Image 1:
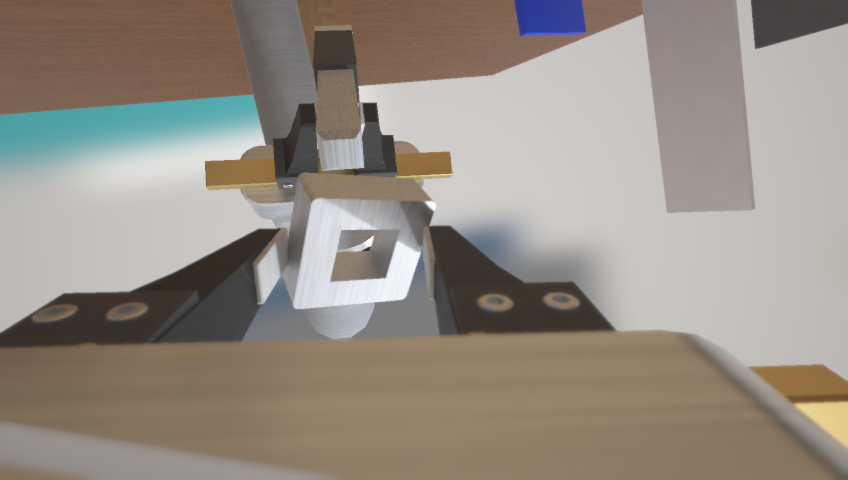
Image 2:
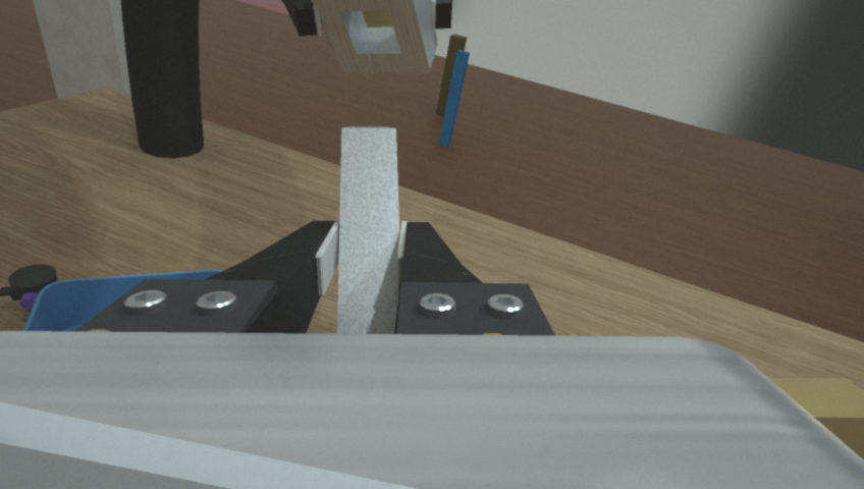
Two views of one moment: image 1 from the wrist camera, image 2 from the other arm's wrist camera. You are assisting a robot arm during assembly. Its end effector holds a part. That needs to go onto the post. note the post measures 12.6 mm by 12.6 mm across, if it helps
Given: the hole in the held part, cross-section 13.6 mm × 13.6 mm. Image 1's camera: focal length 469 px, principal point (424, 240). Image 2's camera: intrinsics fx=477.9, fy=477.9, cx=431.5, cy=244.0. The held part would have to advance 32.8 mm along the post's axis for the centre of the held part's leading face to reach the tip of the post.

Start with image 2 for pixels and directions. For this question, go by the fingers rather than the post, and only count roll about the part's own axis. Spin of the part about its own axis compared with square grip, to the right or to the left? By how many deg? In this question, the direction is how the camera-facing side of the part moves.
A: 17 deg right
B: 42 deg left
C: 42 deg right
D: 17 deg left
D
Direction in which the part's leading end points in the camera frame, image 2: [-0.22, 0.88, -0.43]
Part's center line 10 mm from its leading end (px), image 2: (381, 8)
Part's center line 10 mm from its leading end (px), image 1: (363, 252)
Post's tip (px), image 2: (369, 137)
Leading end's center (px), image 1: (349, 228)
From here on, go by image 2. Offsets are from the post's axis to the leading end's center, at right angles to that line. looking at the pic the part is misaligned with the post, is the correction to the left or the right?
to the left
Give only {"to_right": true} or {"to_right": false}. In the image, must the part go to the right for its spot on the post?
{"to_right": false}
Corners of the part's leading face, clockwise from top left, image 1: (298, 171), (416, 178), (388, 272), (281, 278)
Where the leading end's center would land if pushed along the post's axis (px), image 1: (344, 159)
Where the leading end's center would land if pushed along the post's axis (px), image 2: (372, 132)
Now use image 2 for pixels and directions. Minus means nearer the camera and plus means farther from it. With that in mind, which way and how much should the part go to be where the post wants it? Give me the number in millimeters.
+2.1 mm
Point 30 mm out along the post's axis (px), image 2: (368, 47)
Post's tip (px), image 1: (341, 153)
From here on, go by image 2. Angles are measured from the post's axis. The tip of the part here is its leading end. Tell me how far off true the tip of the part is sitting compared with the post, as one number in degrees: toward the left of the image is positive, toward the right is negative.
16°
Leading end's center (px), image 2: (371, 33)
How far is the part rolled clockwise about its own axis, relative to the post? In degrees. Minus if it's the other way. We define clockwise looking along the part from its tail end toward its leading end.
+17
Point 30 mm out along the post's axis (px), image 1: (344, 214)
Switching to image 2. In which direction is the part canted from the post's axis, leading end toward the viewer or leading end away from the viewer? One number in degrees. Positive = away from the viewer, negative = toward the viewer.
-1
